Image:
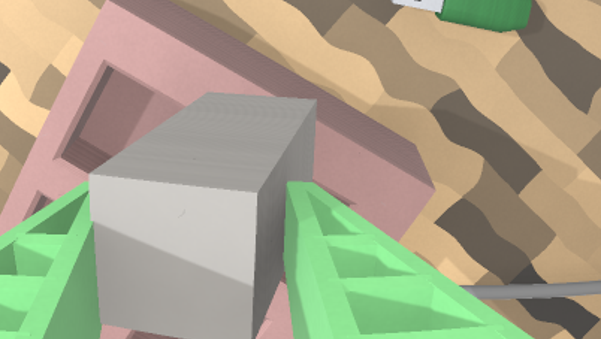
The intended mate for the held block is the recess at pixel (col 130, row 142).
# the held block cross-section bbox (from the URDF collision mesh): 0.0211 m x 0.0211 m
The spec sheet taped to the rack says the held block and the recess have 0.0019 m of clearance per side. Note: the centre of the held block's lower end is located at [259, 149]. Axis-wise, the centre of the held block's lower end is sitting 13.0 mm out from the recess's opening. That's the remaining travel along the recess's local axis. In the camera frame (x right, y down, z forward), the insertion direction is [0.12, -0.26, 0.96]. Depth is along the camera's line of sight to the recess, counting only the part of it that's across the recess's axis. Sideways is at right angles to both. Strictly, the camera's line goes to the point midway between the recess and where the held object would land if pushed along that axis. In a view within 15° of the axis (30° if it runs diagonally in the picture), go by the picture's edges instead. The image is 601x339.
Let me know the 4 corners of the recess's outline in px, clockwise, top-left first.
[106, 66], [208, 125], [154, 214], [58, 159]

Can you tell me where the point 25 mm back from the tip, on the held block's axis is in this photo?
[227, 190]

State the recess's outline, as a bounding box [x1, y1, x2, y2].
[58, 66, 208, 214]

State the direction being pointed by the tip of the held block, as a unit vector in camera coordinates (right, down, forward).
[0.27, -0.19, 0.94]

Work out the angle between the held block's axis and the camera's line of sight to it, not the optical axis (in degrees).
19.7

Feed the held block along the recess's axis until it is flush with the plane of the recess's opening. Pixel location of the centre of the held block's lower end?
[263, 128]

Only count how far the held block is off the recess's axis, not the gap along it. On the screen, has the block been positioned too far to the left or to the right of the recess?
It has been positioned too far to the right.

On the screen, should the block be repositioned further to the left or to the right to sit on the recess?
It should be repositioned further to the left.

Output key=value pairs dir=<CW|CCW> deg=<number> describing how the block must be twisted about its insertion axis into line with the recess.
dir=CW deg=29.2

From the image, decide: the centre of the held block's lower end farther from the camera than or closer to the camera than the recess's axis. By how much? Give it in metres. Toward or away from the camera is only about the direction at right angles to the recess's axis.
0.0154 m closer

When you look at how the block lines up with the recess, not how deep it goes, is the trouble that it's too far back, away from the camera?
No

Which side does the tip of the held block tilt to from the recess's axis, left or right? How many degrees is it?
9.6 degrees right

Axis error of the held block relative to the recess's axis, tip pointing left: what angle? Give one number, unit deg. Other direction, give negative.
-9.6
